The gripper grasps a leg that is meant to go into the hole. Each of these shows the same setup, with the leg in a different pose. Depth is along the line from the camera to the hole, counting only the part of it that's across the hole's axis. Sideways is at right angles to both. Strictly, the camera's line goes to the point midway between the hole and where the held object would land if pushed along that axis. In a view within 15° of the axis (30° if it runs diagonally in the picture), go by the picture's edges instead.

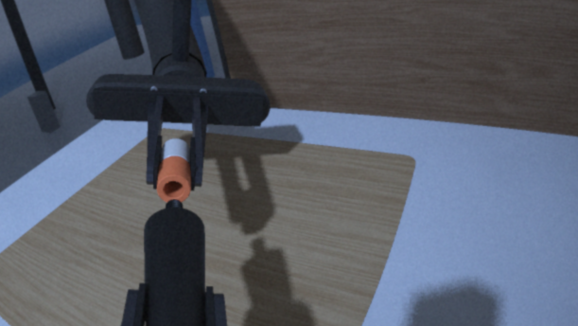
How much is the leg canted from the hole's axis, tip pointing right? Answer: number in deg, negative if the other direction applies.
-2
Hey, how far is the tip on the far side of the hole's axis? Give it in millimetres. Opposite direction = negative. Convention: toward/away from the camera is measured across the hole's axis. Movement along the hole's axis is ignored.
2
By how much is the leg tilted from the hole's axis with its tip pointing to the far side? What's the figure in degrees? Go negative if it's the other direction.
0
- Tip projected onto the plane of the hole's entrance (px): [174, 192]

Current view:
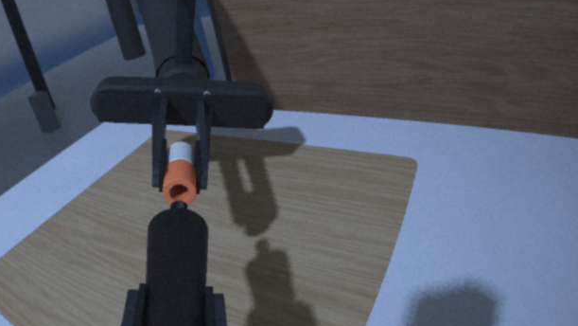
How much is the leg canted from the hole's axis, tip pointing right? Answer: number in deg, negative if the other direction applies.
0
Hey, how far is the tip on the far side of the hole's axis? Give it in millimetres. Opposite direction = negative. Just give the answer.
0
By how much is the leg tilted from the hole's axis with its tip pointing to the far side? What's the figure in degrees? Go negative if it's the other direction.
0
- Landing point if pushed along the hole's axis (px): [179, 193]

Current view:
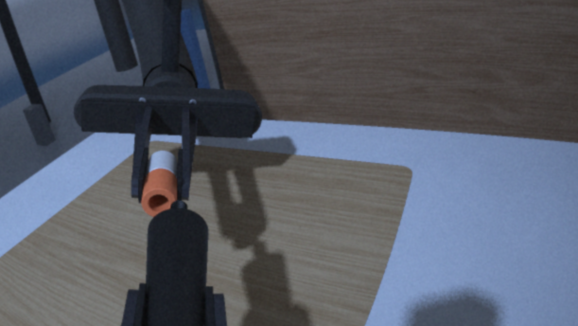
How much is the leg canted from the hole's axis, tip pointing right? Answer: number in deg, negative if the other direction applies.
0
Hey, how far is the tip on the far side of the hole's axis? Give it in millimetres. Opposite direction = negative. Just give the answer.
1
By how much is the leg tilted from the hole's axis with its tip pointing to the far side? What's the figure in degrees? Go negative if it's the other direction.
-2
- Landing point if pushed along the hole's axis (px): [178, 206]

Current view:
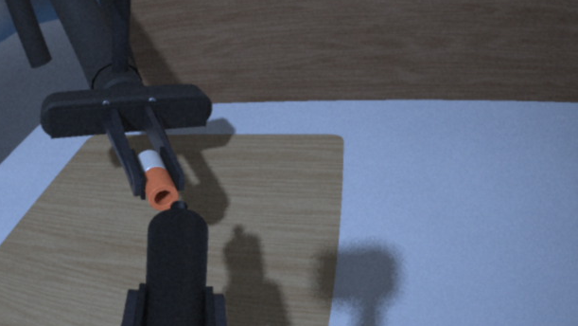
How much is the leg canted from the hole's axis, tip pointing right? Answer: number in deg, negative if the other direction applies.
15
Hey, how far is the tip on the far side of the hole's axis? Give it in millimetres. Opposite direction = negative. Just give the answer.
-12
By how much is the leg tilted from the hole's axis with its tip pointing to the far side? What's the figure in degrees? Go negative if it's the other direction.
7
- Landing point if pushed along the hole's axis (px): [164, 176]

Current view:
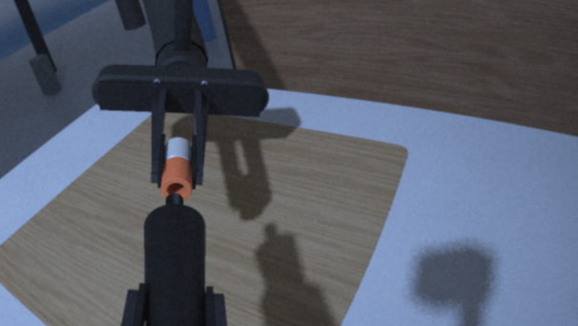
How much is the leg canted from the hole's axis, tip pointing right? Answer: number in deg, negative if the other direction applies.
-2
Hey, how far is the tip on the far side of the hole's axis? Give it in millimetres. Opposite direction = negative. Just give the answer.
-13
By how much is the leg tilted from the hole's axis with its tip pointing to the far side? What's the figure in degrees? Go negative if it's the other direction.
2
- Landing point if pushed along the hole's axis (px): [176, 168]

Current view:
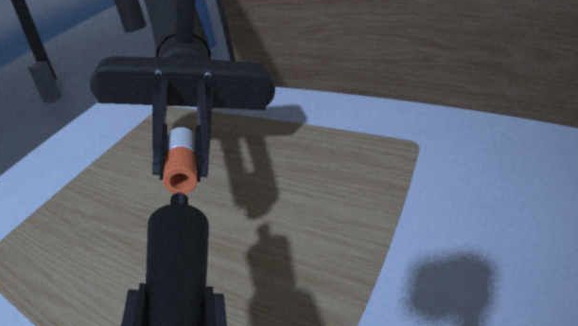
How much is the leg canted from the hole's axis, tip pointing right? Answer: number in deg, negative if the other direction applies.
0
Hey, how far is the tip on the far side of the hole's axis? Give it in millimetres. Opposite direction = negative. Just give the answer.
-1
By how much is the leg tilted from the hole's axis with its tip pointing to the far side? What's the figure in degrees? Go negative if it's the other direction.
0
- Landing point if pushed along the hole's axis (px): [179, 181]

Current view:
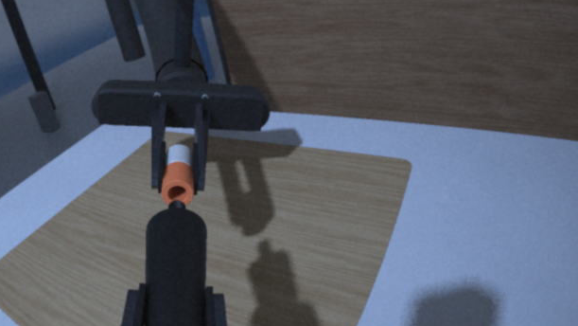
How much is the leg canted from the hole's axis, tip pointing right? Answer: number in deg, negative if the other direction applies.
-1
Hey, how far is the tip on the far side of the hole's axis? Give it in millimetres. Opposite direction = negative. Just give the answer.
-4
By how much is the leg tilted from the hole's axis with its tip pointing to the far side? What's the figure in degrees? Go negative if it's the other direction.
0
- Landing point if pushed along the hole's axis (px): [177, 186]
